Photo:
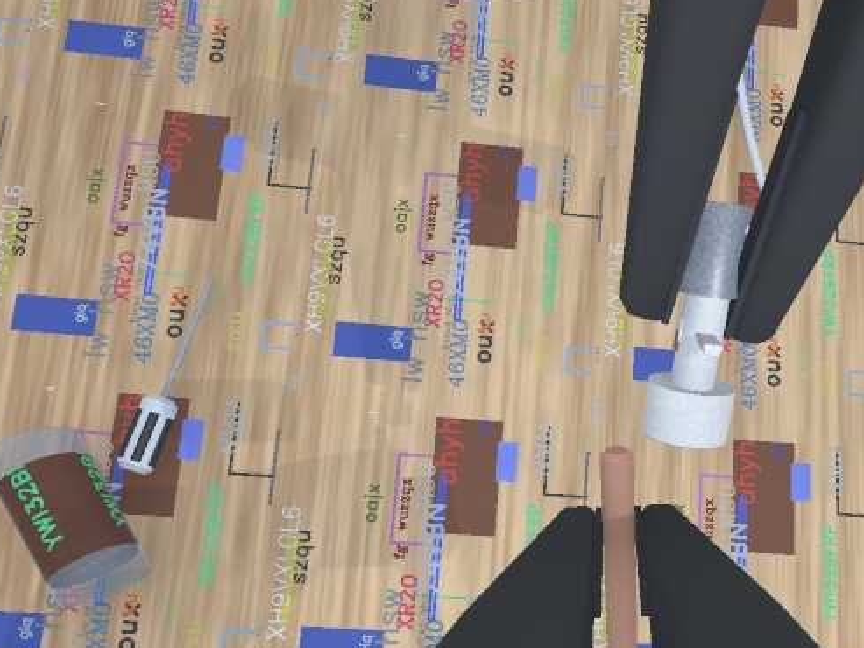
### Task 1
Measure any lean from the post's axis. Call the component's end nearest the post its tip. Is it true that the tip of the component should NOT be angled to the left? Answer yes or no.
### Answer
yes
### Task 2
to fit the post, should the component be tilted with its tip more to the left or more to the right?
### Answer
right
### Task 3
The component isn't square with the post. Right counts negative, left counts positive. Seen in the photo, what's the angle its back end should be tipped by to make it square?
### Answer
9°
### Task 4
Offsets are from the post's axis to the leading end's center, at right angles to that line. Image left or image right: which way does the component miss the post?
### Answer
Image right
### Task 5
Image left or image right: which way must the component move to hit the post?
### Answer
Image left
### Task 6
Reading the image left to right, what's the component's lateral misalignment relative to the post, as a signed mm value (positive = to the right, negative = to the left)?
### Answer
+10.9 mm
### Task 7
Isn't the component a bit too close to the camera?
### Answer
Yes
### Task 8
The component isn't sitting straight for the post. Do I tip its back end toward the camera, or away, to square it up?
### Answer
Toward
